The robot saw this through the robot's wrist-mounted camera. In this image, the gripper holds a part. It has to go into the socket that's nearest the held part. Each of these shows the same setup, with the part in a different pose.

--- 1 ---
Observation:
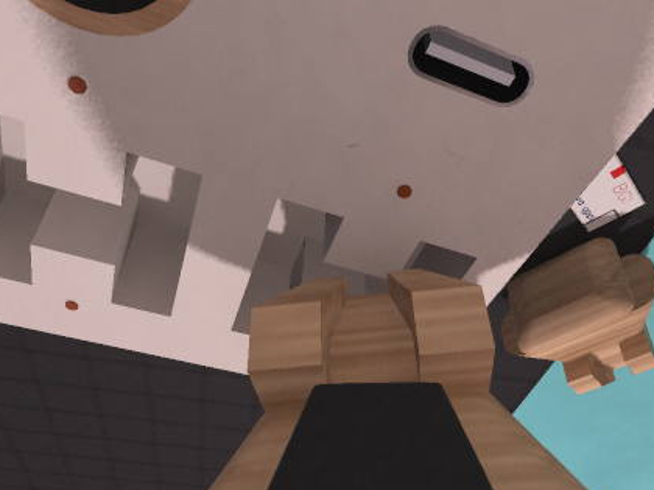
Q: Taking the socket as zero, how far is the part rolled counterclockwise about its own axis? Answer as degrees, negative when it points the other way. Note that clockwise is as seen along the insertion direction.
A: 27
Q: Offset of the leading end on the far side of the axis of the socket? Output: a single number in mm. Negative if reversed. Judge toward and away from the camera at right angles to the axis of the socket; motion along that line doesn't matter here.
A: 1.7
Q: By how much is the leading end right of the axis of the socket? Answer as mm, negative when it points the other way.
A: 4.1
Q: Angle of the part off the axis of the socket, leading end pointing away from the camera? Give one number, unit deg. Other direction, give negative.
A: -1
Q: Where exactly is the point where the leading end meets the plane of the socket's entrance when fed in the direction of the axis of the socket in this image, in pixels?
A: (370, 304)
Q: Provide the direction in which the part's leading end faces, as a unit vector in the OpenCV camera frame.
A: [-0.05, -0.81, 0.59]

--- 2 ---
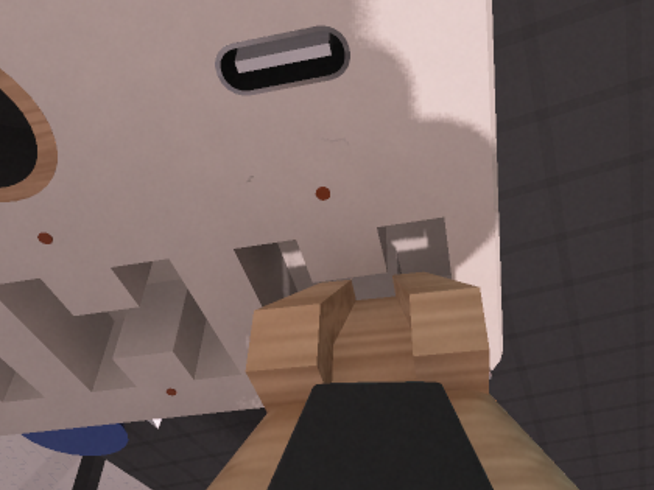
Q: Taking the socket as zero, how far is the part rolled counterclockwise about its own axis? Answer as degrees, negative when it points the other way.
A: -2
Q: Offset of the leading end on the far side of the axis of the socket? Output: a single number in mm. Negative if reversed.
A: 1.7
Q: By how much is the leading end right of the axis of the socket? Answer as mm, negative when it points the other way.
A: 3.4
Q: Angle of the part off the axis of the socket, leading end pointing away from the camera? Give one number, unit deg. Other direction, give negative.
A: 0
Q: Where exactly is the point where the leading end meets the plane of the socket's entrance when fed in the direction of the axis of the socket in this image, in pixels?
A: (378, 310)
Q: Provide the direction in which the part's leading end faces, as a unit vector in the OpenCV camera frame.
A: [0.00, -0.80, 0.60]

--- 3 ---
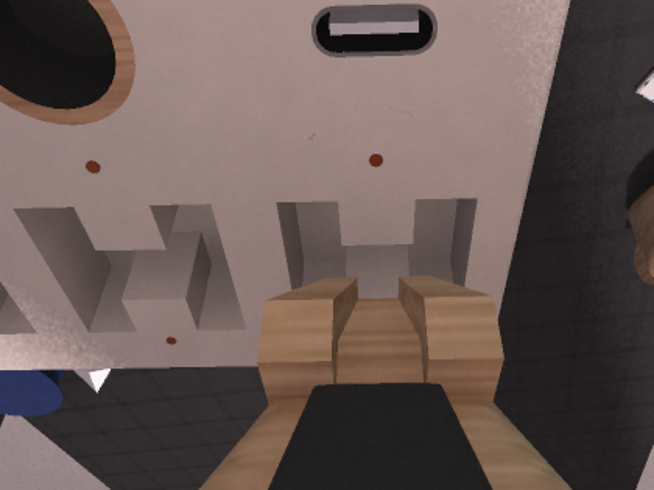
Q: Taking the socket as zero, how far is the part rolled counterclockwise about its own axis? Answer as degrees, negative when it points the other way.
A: 0
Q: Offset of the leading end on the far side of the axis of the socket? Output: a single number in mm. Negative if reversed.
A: 0.0
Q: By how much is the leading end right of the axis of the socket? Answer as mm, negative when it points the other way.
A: 0.0
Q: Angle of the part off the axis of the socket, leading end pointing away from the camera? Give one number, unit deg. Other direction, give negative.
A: 0
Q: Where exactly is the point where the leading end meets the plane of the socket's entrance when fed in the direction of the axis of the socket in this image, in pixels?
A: (377, 271)
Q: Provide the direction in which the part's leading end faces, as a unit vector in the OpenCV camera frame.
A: [0.00, -0.80, 0.60]

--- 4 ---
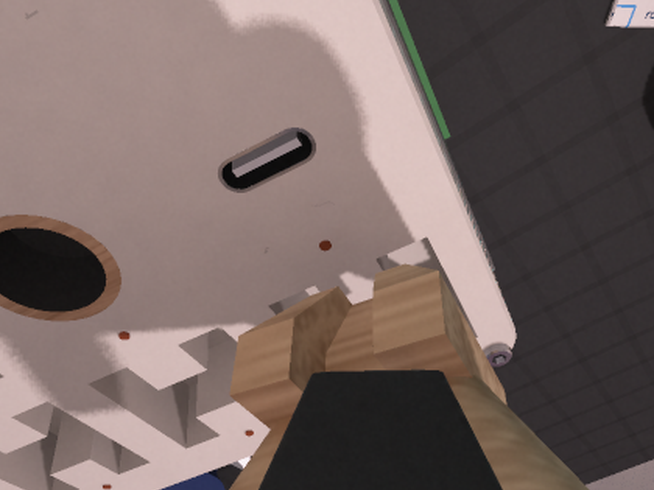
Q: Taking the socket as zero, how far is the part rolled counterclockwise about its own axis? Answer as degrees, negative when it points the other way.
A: 1
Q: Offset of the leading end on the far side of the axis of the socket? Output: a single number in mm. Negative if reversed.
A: -14.5
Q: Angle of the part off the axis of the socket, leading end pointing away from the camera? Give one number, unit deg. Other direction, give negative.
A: -1
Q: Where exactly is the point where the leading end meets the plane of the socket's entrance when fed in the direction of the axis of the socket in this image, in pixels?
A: (370, 269)
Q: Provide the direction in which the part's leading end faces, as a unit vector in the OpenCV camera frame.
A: [0.00, -0.80, 0.60]
